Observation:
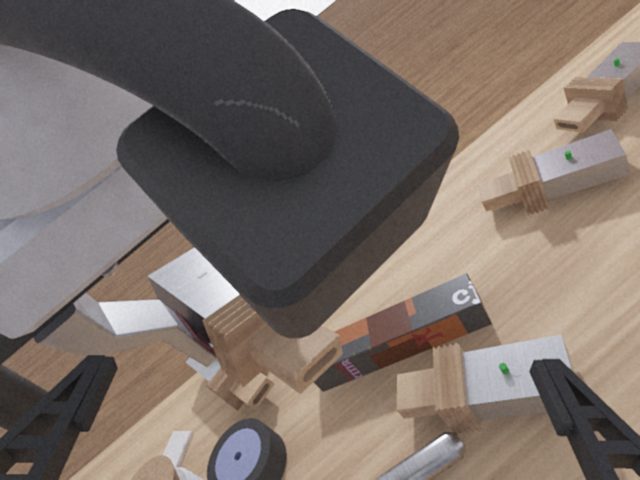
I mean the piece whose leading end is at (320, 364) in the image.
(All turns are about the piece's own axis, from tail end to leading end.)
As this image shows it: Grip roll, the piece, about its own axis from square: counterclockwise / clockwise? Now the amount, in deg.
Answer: Clockwise, 19 degrees
